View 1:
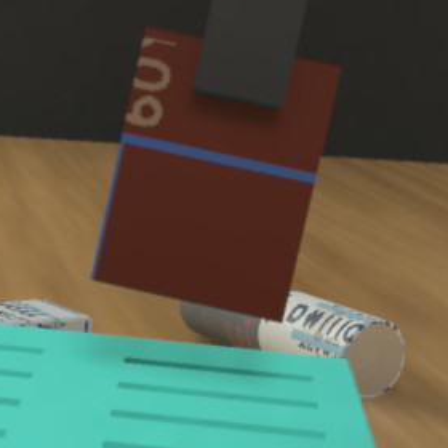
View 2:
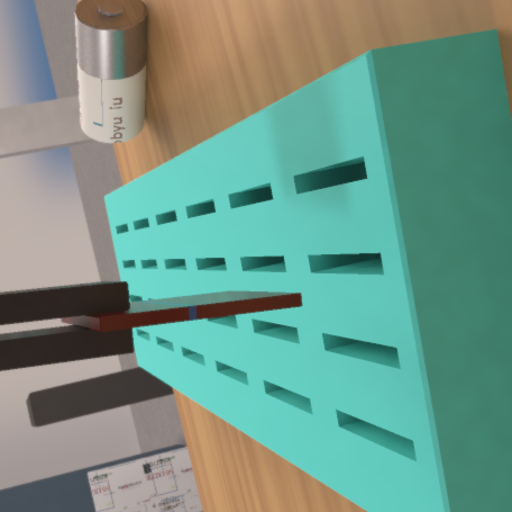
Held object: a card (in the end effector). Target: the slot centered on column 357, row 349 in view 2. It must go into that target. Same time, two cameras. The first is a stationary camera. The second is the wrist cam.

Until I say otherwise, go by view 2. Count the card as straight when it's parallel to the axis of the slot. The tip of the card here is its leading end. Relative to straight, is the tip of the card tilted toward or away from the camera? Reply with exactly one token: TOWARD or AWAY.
AWAY
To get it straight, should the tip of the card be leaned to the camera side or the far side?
Lean it 8° to the camera side.
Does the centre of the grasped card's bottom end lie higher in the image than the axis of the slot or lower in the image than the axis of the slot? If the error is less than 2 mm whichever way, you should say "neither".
higher
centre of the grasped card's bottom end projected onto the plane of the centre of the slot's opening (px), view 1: (176,397)
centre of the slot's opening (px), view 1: (217,424)
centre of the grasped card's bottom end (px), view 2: (264,297)
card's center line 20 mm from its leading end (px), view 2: (151,311)
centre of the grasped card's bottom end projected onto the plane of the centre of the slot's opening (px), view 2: (331,282)
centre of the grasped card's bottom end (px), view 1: (185,301)
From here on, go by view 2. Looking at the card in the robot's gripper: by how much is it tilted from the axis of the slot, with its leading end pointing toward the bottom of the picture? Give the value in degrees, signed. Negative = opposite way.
5
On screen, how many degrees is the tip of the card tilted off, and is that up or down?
5°, down
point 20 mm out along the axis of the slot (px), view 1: (233,257)
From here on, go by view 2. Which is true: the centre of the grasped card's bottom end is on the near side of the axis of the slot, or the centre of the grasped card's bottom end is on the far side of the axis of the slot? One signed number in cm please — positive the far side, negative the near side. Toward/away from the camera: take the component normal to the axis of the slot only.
0.31
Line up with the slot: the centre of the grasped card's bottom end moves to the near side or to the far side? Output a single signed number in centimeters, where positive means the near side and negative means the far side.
0.31
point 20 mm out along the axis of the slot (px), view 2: (243,377)
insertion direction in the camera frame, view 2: [0.96, -0.21, 0.19]
